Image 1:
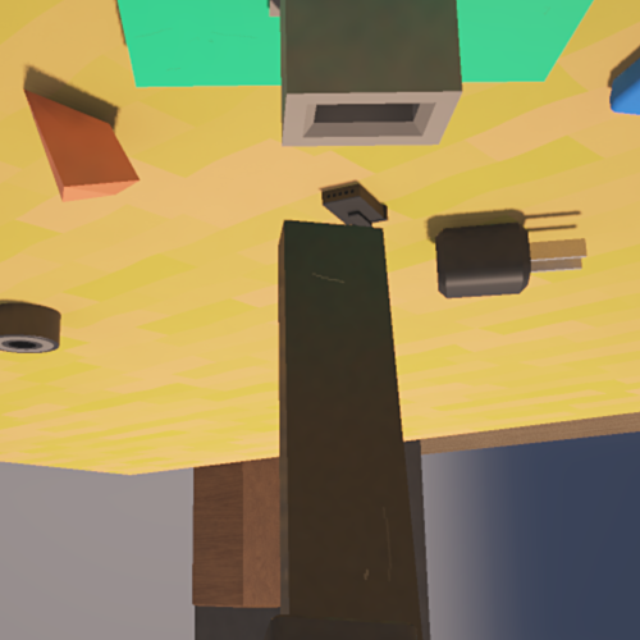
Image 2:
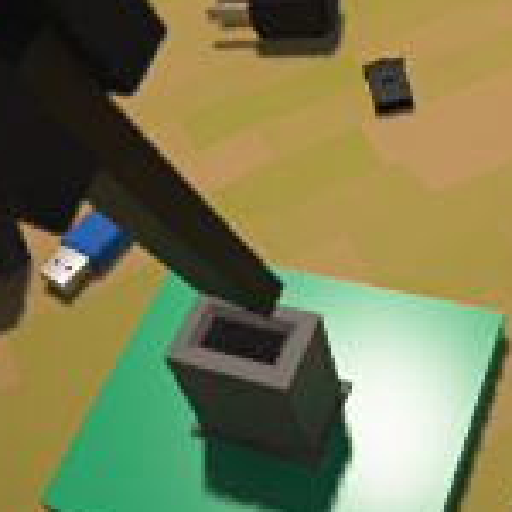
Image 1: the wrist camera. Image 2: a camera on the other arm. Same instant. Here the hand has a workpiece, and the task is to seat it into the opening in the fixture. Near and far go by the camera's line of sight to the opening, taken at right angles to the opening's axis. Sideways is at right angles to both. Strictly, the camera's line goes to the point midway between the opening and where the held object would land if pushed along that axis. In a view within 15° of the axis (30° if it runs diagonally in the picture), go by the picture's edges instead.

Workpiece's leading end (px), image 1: (329, 235)
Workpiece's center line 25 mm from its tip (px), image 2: (189, 242)
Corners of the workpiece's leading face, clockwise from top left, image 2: (212, 261), (283, 286), (270, 317), (199, 290)

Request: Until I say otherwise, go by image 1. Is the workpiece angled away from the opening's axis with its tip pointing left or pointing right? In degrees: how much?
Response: Left, 1.5°

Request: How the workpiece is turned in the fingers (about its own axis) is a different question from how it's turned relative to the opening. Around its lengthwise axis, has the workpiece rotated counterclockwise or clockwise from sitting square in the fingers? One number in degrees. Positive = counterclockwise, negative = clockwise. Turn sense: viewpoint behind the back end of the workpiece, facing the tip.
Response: -1.8
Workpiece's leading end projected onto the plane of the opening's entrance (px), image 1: (326, 110)
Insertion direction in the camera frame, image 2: [0.04, 0.68, 0.73]

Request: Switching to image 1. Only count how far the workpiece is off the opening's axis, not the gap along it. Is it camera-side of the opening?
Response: Yes.

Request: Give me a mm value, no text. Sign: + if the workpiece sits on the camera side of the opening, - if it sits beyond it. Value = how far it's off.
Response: 5

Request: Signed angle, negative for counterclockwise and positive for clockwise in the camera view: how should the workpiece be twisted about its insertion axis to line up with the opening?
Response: -6.5°

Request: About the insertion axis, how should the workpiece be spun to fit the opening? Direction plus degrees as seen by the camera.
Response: CCW 6.5°
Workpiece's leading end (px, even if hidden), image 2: (240, 288)
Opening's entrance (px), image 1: (366, 120)
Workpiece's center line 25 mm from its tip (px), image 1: (335, 356)
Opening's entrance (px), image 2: (241, 335)
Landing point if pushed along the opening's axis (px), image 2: (266, 357)
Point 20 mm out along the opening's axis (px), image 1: (370, 224)
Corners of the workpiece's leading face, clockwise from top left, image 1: (285, 219), (380, 227), (371, 251), (280, 243)
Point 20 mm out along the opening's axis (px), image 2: (218, 276)

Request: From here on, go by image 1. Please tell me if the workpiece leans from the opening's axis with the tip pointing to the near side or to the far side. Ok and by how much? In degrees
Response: Far side, 20.9°
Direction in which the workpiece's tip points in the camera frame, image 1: [0.05, -0.81, 0.58]

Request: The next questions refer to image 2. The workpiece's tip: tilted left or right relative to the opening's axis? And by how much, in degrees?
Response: Right, 12.8°

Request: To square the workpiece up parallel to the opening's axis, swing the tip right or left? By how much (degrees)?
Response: Left, 12.8°
